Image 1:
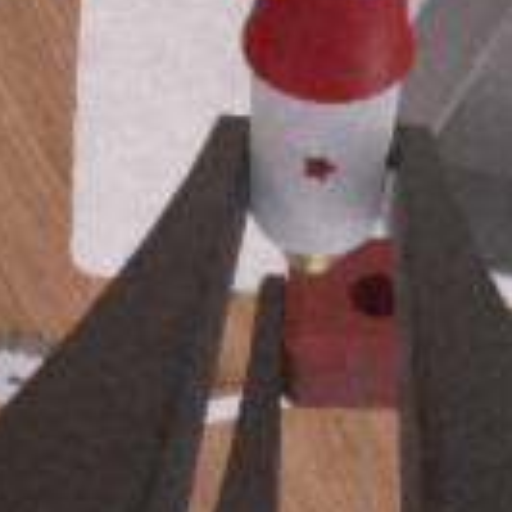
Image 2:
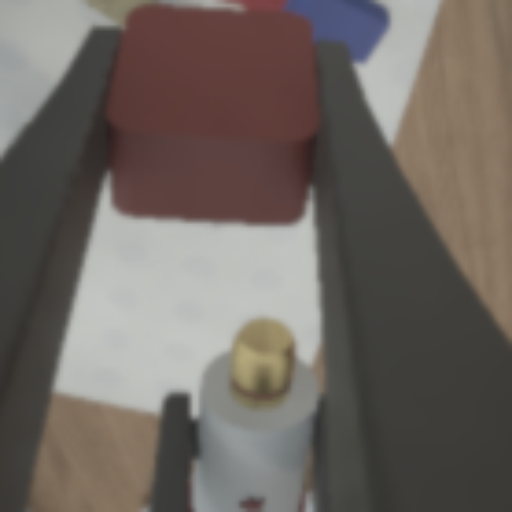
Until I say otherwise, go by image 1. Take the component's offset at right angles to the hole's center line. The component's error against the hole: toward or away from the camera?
Toward
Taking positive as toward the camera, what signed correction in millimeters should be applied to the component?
-11 mm
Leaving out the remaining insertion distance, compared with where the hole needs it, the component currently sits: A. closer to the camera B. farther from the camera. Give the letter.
A
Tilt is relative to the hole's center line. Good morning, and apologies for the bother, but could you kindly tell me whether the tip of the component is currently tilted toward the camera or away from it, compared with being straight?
Away
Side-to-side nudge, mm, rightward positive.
10 mm
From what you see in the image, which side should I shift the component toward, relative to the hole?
The right
